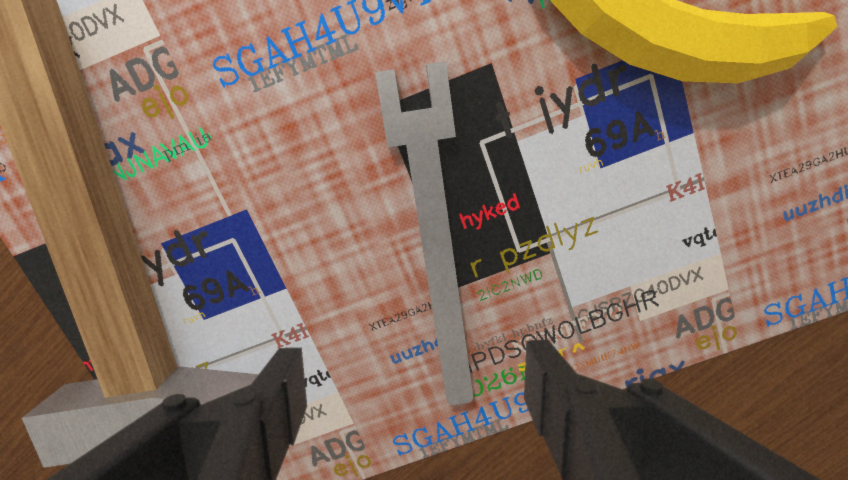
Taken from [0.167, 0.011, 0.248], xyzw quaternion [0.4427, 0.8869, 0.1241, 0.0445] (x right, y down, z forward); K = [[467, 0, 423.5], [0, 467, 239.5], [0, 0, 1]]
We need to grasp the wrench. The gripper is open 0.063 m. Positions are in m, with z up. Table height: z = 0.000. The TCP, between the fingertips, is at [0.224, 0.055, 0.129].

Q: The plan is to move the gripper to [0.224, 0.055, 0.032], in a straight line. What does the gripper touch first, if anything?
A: Nothing

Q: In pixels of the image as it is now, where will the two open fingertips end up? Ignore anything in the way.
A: [348, 268] and [477, 264]

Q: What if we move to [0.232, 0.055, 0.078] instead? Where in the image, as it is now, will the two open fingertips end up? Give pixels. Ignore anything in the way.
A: [321, 320] and [481, 315]

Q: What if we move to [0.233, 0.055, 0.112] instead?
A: [299, 369] and [492, 363]
